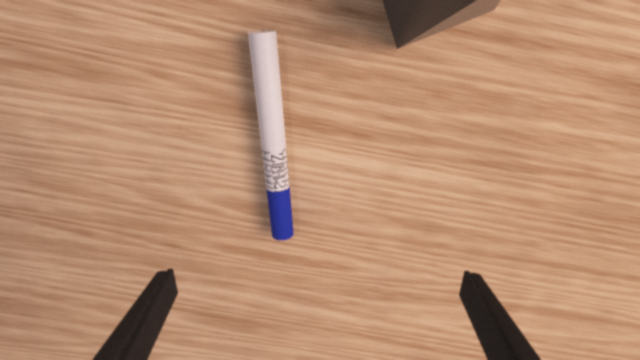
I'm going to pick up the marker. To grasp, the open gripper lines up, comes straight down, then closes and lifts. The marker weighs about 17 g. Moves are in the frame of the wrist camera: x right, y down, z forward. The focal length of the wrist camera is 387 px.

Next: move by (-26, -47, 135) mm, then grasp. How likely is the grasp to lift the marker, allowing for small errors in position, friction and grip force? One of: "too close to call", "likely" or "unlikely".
too close to call

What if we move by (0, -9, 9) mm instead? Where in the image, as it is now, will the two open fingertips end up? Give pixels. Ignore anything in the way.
(186, 243) and (450, 245)

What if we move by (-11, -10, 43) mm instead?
(188, 228) and (395, 230)

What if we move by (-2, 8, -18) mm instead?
(142, 333) and (481, 336)

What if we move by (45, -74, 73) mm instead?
(325, 89) and (499, 90)

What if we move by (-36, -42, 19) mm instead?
(93, 144) and (337, 146)

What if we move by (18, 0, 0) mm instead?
(237, 280) and (522, 282)
